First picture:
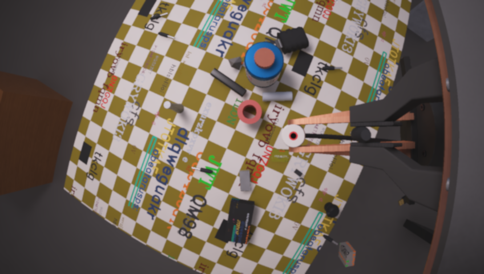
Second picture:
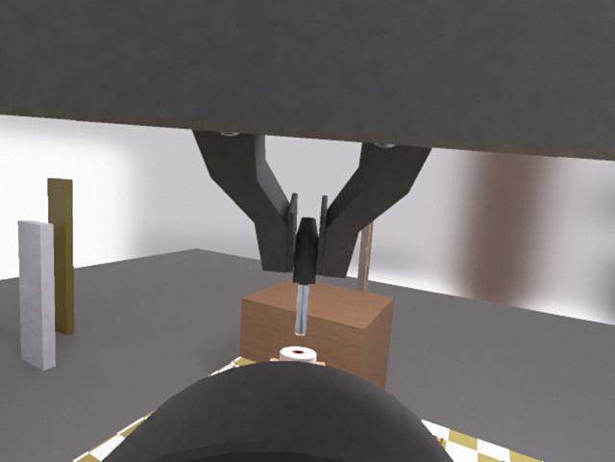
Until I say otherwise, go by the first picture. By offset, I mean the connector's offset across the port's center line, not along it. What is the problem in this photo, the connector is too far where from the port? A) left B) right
B

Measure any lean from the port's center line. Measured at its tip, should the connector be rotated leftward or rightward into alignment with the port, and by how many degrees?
Leftward, 5.2°

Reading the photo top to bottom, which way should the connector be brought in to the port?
Toward the bottom
